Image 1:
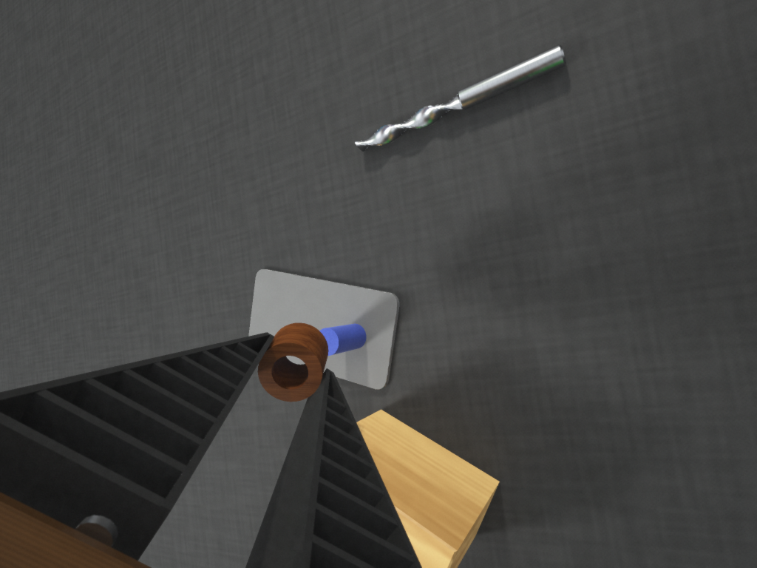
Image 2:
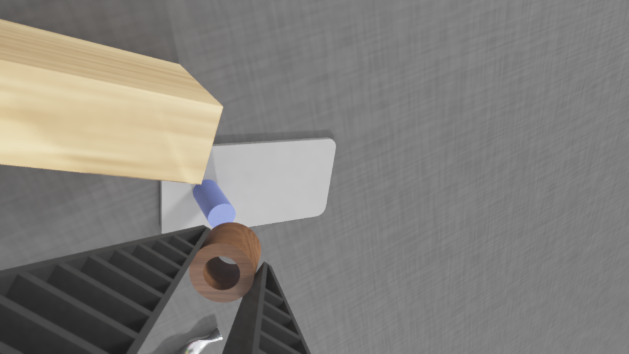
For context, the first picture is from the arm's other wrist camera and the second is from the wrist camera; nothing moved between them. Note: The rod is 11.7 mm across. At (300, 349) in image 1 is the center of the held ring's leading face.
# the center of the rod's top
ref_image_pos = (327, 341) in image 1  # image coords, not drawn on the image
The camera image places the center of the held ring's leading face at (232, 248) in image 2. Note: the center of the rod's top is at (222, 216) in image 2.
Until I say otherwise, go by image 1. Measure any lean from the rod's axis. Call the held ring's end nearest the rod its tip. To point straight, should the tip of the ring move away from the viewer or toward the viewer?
toward
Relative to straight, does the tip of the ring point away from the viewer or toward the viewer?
away
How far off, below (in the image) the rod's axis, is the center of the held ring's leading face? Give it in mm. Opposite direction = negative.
1
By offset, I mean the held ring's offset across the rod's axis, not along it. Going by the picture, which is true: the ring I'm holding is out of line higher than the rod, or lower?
lower
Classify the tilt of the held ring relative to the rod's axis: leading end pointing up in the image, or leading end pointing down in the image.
Up
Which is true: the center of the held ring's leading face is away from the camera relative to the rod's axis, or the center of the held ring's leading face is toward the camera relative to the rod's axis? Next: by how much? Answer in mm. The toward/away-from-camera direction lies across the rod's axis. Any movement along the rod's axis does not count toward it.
3 mm toward
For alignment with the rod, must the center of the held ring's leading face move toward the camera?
No
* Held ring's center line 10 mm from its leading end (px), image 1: (295, 360)
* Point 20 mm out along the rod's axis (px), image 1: (296, 347)
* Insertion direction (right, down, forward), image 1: [0.48, 0.00, 0.88]
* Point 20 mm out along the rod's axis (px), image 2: (239, 243)
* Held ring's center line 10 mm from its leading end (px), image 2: (227, 260)
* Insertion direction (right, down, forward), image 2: [-0.48, -0.43, 0.77]
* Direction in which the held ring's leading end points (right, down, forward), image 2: [0.00, -0.25, 0.97]
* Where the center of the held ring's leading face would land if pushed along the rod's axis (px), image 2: (213, 218)
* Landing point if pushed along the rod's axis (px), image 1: (333, 342)
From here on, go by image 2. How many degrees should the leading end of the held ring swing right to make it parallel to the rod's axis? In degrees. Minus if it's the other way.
-20
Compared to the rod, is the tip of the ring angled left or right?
Right.
